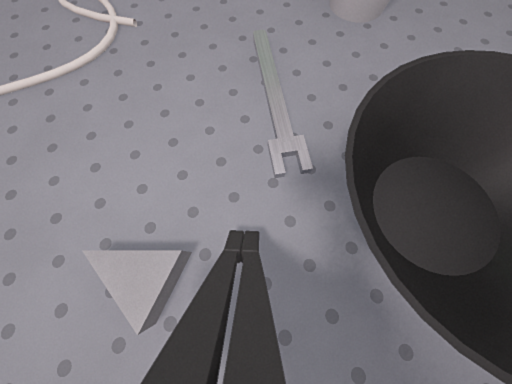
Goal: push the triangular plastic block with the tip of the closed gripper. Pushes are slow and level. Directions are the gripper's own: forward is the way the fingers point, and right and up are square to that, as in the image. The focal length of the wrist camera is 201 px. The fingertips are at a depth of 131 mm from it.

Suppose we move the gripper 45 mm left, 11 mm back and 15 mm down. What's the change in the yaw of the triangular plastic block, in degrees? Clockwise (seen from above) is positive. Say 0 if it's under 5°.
-19

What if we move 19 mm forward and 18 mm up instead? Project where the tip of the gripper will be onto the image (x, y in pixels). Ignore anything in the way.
(246, 200)

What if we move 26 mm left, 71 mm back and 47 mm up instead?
(113, 221)
